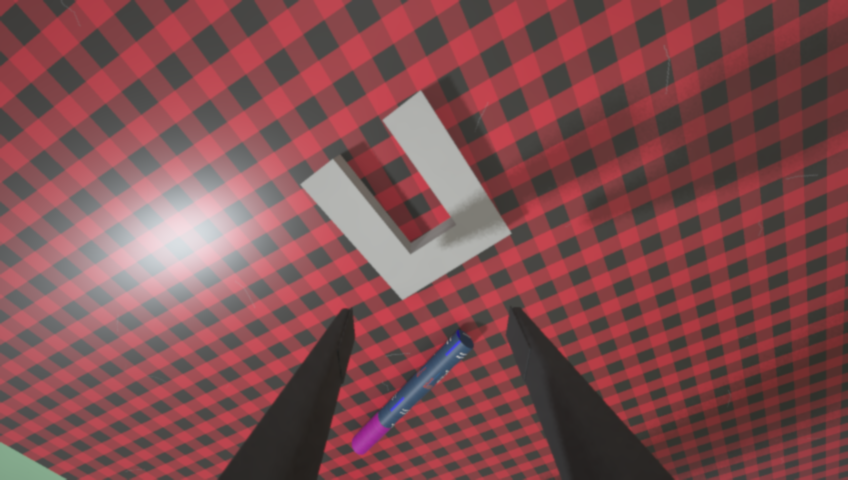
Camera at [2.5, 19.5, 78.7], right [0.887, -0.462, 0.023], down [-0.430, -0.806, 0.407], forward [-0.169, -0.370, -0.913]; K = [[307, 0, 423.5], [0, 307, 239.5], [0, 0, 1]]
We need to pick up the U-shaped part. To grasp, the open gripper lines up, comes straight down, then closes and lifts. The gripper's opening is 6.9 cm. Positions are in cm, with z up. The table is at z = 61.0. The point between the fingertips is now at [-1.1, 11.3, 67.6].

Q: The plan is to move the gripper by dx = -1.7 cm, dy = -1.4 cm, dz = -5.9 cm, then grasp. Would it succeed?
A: No.

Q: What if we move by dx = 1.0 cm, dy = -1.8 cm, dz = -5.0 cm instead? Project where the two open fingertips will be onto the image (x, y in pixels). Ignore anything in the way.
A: [399, 283] and [511, 282]

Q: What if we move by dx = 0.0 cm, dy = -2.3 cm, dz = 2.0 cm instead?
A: [375, 392] and [540, 390]
